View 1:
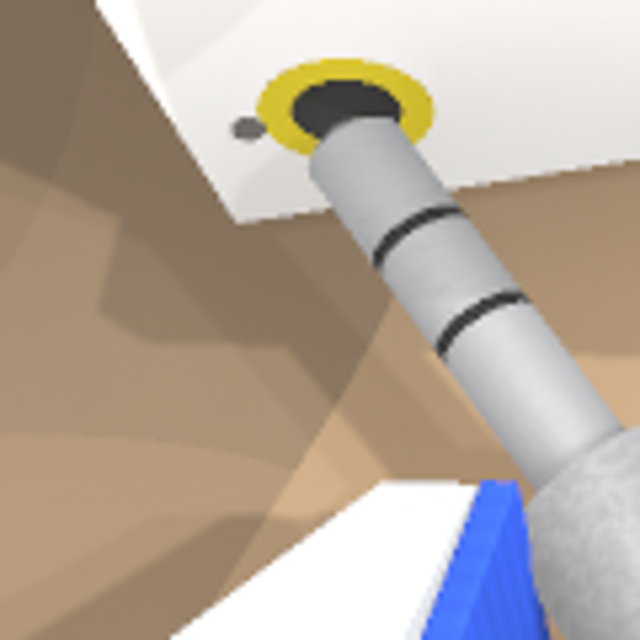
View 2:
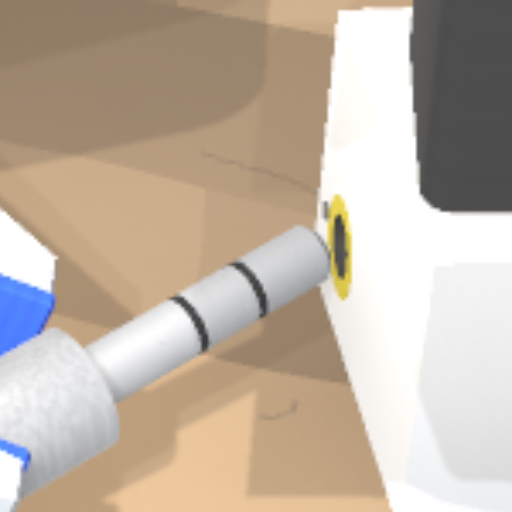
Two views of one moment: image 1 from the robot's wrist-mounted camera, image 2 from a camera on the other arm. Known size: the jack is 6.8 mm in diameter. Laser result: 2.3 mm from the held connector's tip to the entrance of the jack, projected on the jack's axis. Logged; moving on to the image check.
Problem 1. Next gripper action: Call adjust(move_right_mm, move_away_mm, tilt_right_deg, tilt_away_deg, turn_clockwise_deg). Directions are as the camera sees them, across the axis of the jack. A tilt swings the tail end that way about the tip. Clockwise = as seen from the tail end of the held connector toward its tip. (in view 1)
adjust(0.0, -0.1, -29, -1, 0)
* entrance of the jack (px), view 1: (347, 111)
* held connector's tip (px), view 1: (347, 140)
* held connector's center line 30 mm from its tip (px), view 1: (601, 488)
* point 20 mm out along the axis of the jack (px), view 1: (343, 369)
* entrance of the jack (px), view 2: (340, 246)
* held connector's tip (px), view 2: (317, 249)
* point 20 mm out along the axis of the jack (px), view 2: (147, 257)
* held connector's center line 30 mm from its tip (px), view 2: (80, 387)
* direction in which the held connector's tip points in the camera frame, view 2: [0.80, -0.44, 0.41]
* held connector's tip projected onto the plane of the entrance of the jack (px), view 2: (340, 247)
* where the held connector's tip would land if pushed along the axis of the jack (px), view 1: (347, 112)
